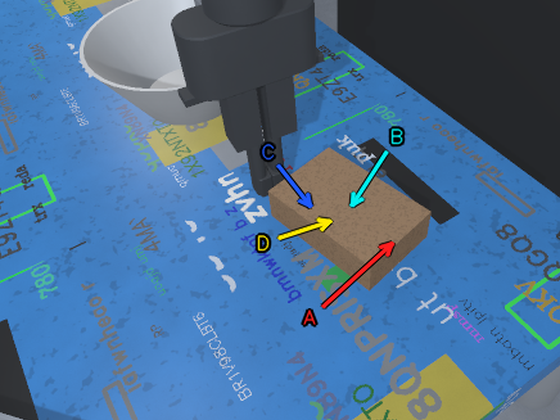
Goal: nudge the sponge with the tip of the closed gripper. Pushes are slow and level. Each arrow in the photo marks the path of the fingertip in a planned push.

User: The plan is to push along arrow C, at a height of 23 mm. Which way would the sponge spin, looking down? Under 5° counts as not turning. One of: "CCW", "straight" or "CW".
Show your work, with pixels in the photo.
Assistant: The push goes from (278, 165) to (310, 205).
In the photo, it goes mostly down.
The center of mass is at (347, 213). Projected to the push's height, it's at (347, 206).
The push's line passes left of the center of mass.
Pushing down, left of the center of mass, turns it counterclockwise.
Answer: CCW
